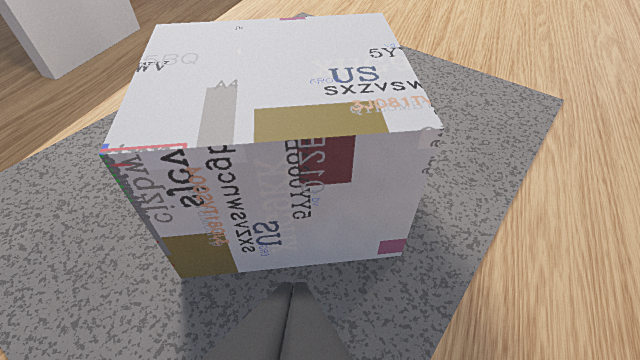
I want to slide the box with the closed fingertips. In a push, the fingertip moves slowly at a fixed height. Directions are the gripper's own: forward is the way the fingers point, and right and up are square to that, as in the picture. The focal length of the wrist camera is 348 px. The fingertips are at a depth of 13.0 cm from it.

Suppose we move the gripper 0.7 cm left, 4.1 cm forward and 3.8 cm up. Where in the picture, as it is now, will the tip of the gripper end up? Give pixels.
[285, 184]

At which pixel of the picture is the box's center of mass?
[282, 143]

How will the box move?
It slides along with almost no turn.

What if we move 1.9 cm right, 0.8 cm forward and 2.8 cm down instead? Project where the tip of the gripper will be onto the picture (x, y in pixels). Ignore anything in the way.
[342, 358]

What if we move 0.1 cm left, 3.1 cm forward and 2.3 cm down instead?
[297, 317]
